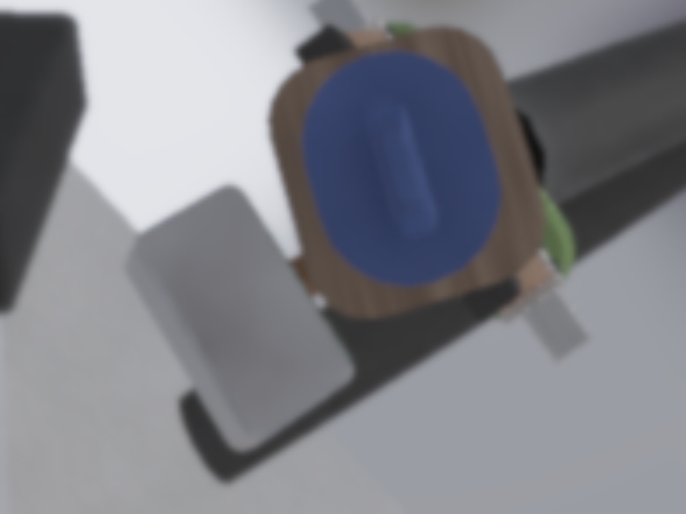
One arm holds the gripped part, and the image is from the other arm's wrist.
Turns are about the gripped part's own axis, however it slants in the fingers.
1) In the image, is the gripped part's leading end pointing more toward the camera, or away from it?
Toward

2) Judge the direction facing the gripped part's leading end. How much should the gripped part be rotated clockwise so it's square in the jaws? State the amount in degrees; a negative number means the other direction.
-18.3

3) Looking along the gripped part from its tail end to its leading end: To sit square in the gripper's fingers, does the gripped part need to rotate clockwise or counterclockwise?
Clockwise
